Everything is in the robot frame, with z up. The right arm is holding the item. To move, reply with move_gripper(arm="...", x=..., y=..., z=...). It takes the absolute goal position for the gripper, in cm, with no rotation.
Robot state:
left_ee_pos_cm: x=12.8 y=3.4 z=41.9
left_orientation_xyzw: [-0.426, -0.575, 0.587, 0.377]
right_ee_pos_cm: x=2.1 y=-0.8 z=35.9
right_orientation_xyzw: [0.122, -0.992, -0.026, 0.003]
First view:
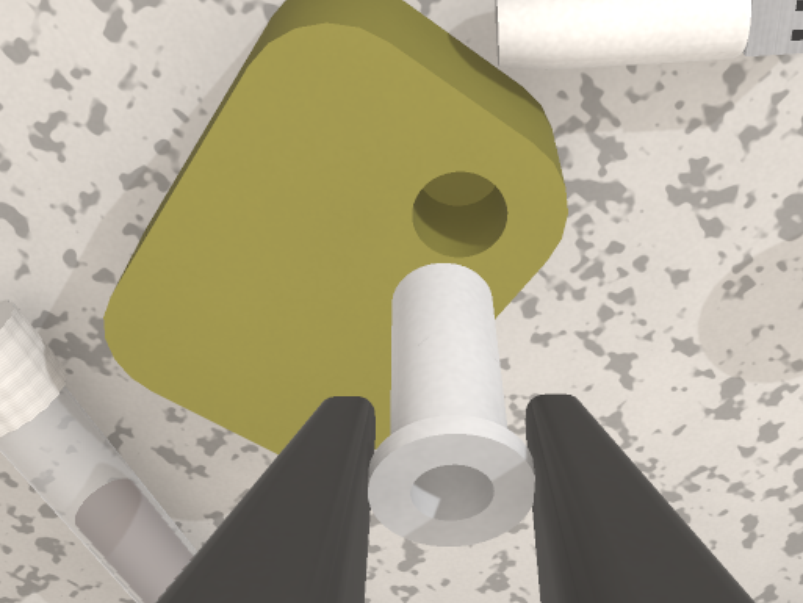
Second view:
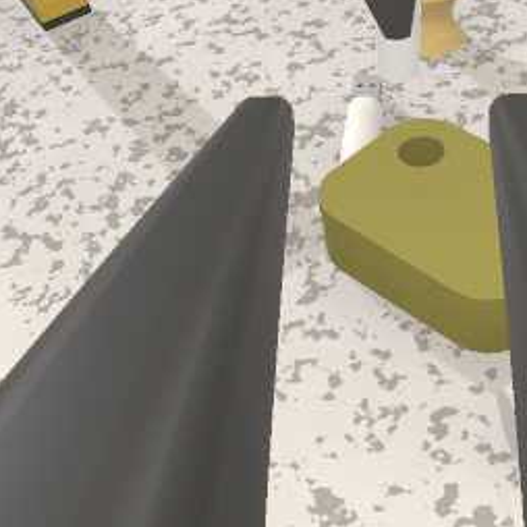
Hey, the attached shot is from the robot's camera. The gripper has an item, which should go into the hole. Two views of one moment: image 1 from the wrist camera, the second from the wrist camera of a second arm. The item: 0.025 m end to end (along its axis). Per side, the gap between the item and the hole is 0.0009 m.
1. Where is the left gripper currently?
x=12.8 y=3.4 z=41.9
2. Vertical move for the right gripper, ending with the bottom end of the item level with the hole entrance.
move_gripper(arm="right", x=2.1, y=-0.8, z=33.3)
